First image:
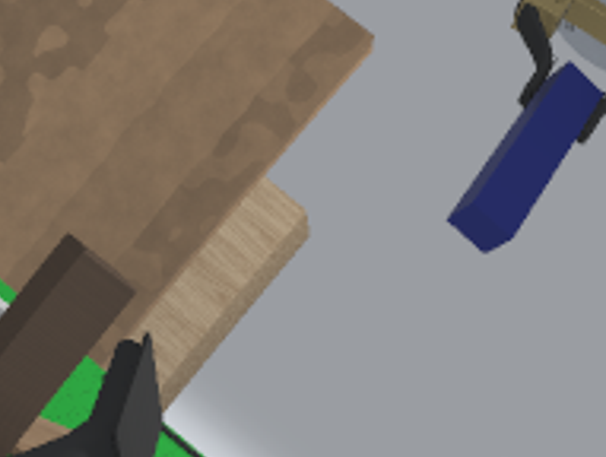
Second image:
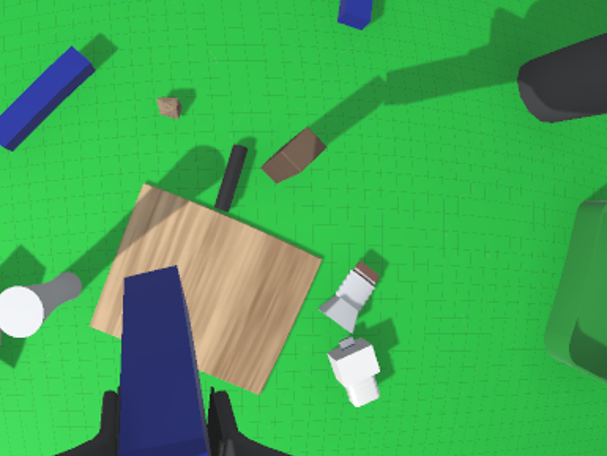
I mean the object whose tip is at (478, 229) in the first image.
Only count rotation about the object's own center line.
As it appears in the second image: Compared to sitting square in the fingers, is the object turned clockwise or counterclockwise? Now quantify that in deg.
15.4° counterclockwise

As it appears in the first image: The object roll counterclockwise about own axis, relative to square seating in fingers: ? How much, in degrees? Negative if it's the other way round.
-15.4

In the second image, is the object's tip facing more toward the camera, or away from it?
Away
